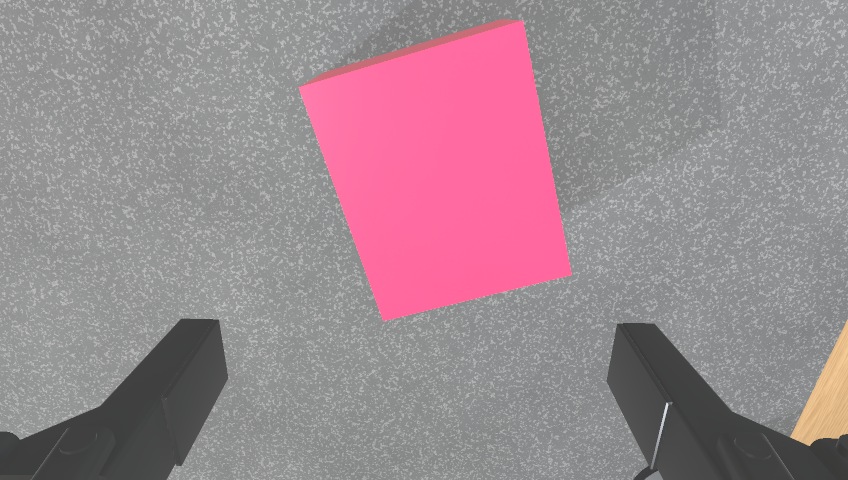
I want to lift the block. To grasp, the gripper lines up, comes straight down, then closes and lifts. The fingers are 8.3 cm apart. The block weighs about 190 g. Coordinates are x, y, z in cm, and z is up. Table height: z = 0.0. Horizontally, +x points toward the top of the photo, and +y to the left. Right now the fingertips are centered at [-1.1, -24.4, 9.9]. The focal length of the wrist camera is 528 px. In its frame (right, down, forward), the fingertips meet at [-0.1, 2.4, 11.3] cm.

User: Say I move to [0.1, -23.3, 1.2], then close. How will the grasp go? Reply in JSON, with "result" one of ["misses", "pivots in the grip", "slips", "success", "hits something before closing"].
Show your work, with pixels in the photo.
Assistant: Open fingertips: [271, 178] and [503, 181]
Their height above the table: 1.2 cm
Way in: a finger hits the block at [520, 187].
Answer: {"result": "hits something before closing"}

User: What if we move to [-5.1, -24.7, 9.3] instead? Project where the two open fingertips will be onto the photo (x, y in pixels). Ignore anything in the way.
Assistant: [265, 467] and [591, 469]

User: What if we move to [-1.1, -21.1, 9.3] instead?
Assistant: [84, 333] and [453, 336]

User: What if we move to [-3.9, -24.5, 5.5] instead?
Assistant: [288, 343] and [555, 346]

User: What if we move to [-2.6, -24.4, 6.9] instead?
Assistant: [270, 332] and [567, 335]

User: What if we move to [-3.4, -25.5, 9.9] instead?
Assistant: [285, 434] and [643, 436]

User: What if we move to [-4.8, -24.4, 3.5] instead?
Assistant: [302, 330] and [536, 333]

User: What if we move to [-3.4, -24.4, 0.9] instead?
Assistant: [313, 264] and [526, 266]
